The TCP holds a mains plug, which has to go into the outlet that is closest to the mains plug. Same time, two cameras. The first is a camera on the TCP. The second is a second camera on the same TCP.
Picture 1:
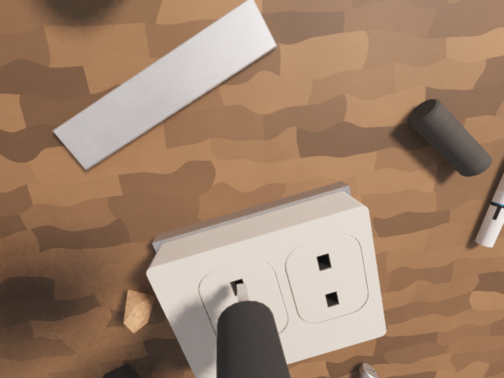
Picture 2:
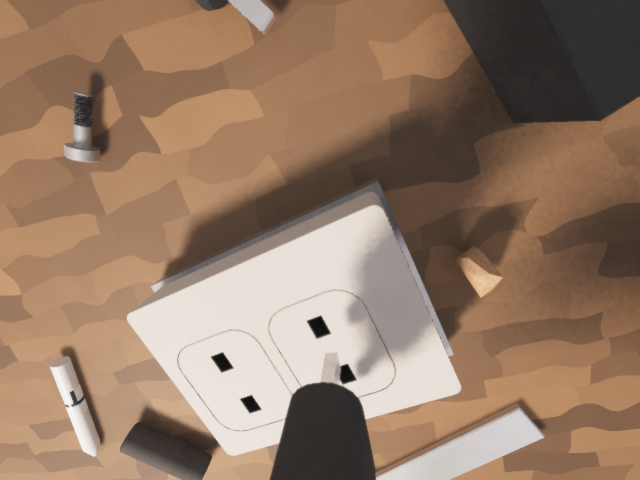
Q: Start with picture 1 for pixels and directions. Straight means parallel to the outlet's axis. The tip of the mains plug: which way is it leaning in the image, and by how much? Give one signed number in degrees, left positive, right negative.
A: 2°
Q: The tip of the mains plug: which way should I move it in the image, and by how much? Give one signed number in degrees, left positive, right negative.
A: -2°
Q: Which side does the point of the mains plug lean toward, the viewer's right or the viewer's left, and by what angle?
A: The viewer's left, 2°
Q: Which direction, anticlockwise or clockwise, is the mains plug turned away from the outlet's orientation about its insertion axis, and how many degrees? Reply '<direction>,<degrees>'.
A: clockwise,15
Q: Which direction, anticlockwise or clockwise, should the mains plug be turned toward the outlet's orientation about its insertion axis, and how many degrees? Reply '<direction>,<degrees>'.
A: anticlockwise,15
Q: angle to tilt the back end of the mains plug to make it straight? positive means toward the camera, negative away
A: -2°
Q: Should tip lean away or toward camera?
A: toward
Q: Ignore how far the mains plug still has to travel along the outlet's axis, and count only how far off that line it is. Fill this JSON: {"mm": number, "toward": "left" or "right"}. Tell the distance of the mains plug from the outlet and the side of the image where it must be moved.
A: {"mm": 1.6, "toward": "right"}
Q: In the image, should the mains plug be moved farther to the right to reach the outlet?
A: Yes
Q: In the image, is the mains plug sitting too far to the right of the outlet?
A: No
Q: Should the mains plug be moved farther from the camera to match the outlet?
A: Yes
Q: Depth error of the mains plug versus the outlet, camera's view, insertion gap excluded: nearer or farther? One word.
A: nearer
